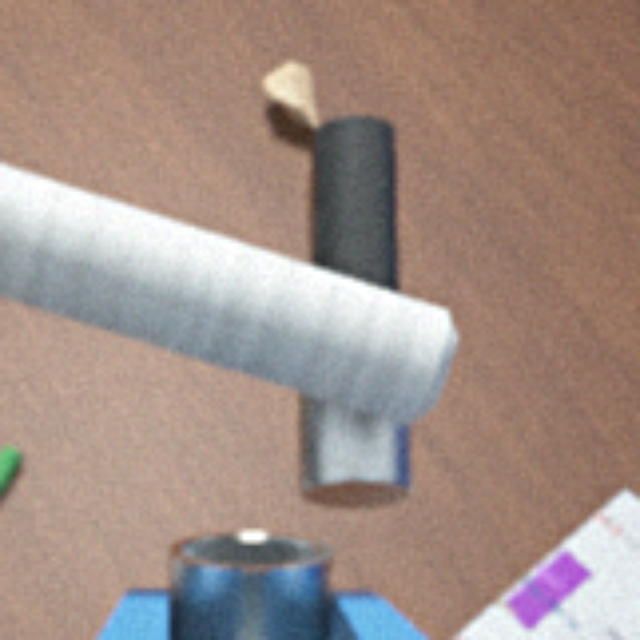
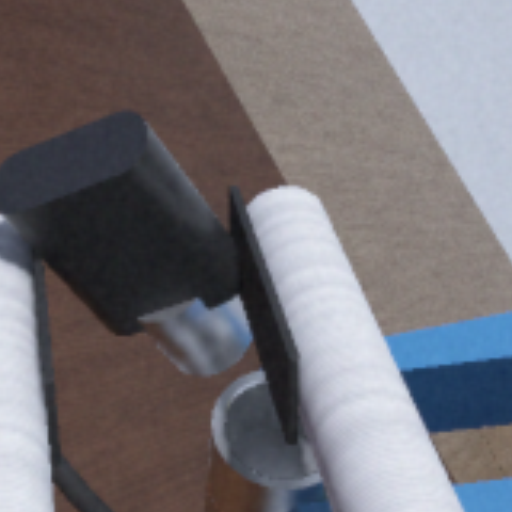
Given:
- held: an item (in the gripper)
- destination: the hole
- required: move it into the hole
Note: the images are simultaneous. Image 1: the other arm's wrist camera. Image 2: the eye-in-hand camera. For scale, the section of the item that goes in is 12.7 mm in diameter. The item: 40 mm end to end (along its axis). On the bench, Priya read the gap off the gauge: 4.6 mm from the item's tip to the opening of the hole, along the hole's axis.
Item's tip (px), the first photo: (355, 495)
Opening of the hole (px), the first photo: (250, 549)
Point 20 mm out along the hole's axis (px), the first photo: (254, 361)
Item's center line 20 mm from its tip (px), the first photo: (352, 327)
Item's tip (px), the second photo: (211, 335)
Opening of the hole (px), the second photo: (280, 427)
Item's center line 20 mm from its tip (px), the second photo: (145, 256)
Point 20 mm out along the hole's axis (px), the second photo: (294, 337)
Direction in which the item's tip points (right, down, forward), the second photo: [0.48, 0.59, 0.65]
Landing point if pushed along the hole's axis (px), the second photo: (210, 355)
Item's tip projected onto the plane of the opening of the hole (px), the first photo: (354, 535)
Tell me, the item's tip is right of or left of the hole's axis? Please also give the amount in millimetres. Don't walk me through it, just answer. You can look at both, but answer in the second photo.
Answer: Left, 10 mm
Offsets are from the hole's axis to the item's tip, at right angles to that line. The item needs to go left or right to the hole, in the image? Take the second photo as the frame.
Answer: Right
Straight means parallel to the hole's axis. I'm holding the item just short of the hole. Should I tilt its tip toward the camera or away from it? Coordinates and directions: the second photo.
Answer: Toward the camera.
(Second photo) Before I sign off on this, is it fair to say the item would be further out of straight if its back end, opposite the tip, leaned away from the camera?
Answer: No
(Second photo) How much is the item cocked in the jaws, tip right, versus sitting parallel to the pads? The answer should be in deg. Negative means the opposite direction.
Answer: 27
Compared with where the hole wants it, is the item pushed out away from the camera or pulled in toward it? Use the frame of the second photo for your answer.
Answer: Pushed out
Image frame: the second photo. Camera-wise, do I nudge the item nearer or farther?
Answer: nearer
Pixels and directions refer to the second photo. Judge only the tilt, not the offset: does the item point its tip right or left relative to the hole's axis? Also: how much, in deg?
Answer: Right, 26°
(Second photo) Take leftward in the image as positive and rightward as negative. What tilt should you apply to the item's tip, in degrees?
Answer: 26°
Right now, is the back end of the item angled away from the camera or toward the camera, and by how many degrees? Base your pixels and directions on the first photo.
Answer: Away from the camera, 26 degrees
